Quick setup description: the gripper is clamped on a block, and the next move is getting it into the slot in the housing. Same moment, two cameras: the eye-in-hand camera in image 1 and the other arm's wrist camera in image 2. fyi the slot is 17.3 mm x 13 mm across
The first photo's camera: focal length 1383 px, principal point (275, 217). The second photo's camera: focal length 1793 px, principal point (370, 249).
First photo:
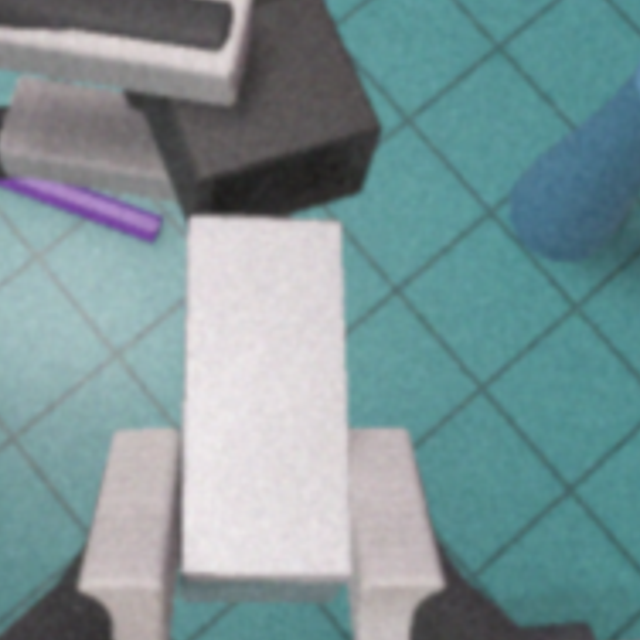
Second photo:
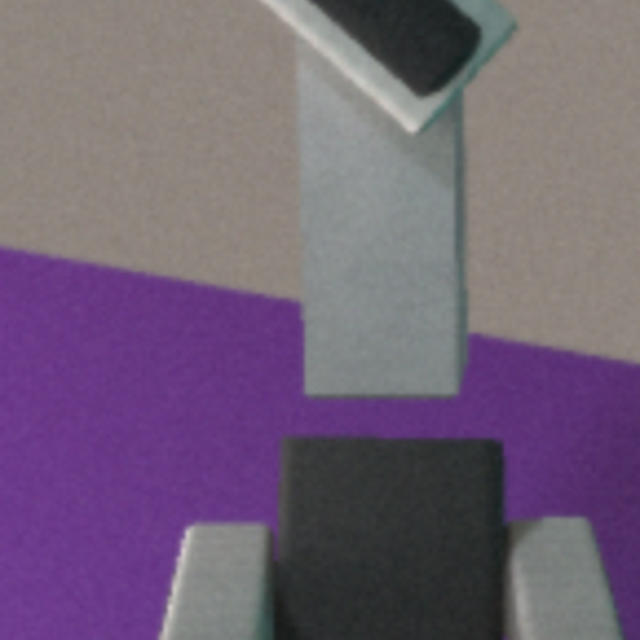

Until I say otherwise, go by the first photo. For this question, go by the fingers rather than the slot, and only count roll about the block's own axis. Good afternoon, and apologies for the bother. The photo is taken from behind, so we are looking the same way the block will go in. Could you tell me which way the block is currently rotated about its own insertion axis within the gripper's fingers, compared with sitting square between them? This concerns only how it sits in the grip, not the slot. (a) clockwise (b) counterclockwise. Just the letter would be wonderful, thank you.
a
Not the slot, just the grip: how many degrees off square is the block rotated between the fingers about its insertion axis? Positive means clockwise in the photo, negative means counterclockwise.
5°
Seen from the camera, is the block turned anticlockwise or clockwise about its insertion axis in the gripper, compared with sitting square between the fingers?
Clockwise
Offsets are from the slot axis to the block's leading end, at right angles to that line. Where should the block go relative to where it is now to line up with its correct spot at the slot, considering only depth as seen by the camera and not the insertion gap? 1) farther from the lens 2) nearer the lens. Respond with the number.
1
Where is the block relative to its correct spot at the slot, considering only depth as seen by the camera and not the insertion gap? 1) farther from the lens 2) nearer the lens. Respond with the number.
2
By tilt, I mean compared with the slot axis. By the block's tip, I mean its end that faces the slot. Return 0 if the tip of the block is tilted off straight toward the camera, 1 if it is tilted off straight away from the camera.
1
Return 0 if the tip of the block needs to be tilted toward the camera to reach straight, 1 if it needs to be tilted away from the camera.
0
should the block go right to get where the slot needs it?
yes
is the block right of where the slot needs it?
no
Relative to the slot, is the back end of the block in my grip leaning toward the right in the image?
No
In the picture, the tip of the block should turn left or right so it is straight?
left
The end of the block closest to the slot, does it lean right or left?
It leans right.
